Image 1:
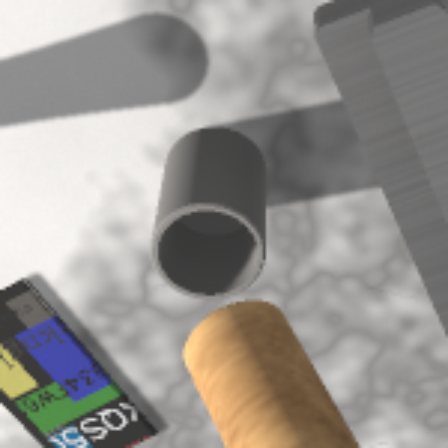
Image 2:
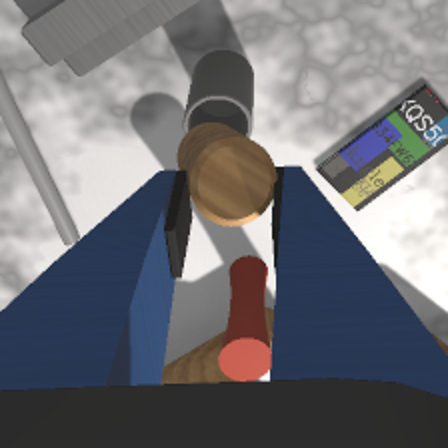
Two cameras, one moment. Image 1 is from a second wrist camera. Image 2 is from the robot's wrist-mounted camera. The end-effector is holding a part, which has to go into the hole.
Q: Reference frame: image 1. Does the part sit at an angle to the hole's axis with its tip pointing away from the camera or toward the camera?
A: Toward

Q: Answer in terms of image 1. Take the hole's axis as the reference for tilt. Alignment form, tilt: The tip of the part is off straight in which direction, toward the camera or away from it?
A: The tip is off straight by 12° toward the camera.

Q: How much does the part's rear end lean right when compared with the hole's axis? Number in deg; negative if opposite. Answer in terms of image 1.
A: 24

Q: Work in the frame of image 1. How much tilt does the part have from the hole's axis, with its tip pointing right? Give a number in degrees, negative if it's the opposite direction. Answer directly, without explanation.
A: -24

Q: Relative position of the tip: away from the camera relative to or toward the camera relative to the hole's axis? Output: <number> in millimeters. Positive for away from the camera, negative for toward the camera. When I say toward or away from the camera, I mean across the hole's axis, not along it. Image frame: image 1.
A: 0.1
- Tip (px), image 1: (232, 333)
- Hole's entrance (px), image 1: (208, 253)
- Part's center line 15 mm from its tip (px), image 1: (270, 405)
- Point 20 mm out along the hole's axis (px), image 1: (201, 320)
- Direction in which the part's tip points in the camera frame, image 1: [-0.48, -0.65, 0.59]
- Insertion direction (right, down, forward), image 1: [-0.13, -0.50, 0.85]
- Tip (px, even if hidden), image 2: (210, 155)
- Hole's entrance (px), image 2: (217, 126)
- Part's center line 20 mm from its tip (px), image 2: (218, 164)
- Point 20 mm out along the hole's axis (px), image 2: (213, 165)
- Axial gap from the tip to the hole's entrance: 22.9 mm
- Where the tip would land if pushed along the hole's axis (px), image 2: (216, 110)
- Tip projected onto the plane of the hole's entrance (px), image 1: (236, 256)

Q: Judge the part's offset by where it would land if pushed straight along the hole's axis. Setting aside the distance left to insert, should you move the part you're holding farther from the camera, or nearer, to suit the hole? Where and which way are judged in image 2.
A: Farther

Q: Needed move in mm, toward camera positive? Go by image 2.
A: -4.6 mm
